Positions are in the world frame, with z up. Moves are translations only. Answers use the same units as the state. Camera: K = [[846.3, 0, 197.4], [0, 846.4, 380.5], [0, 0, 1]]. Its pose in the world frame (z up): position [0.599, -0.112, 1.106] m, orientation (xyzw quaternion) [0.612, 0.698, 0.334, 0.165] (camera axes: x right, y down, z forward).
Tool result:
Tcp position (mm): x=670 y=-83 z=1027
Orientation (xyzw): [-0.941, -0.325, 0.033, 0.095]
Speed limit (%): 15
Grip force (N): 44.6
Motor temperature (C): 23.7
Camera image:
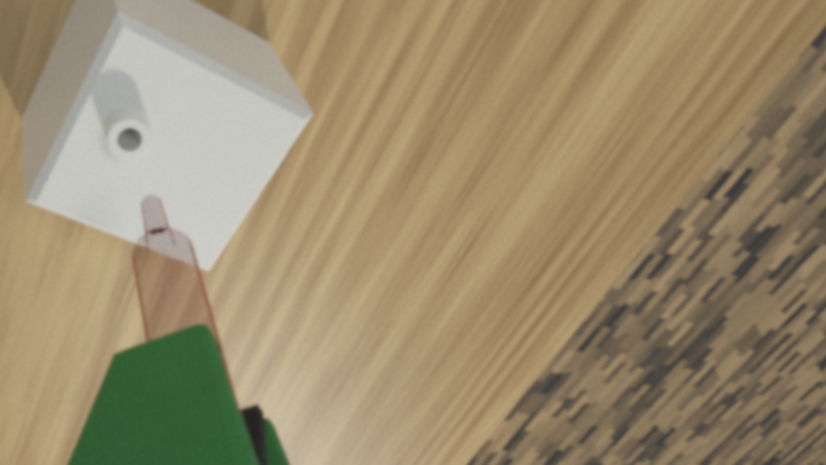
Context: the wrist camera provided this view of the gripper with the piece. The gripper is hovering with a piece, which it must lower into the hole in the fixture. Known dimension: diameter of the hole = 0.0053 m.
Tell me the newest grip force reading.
44.6 N

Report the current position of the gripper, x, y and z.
x=670 y=-83 z=1027
